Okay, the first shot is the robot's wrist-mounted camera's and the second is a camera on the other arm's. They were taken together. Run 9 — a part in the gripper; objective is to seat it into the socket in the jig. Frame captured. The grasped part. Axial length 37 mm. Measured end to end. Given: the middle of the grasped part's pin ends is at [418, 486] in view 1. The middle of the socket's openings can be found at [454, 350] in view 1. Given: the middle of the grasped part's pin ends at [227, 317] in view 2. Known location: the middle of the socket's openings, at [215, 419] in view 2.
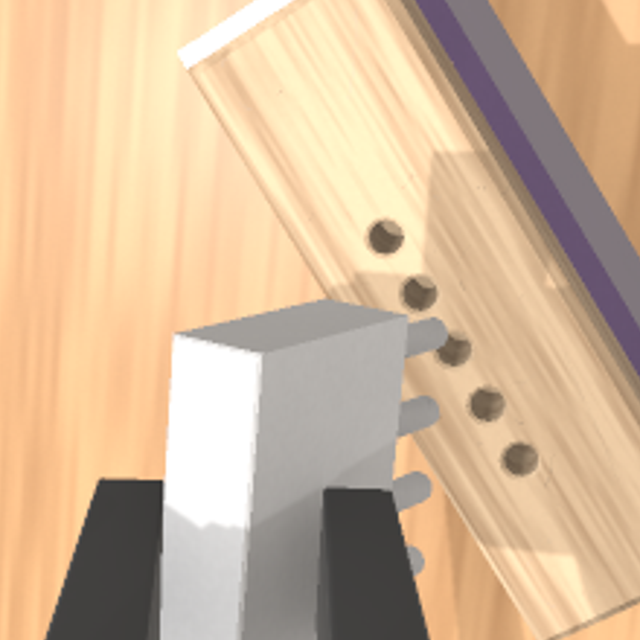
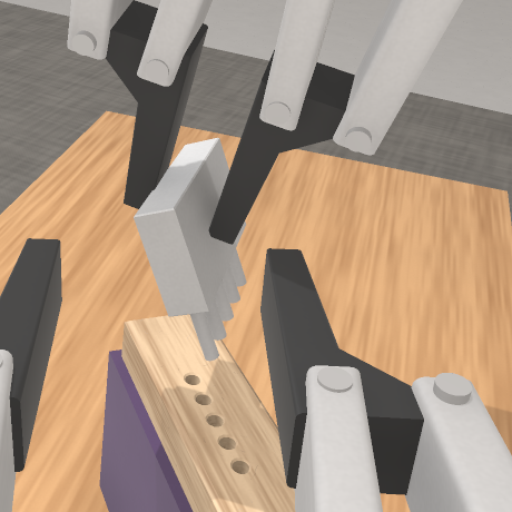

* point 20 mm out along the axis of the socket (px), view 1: [440, 396]
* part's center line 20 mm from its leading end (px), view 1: [310, 532]
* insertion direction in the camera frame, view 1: [0.25, -0.27, 0.93]
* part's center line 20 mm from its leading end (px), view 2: [202, 242]
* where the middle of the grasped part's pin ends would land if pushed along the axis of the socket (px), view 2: [209, 432]
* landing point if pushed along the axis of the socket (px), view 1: [447, 389]

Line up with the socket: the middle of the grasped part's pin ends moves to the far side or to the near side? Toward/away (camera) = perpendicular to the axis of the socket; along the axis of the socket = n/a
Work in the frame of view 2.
far side

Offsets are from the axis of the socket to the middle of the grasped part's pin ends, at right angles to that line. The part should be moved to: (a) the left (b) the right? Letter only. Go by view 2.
b

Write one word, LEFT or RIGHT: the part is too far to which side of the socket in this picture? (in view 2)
LEFT

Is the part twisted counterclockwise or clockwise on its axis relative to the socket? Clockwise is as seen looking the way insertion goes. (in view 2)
clockwise

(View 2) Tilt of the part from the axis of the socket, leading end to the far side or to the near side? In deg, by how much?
near side, 5 degrees

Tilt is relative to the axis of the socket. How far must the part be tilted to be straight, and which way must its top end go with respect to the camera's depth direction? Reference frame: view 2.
5 degrees, top end toward the camera
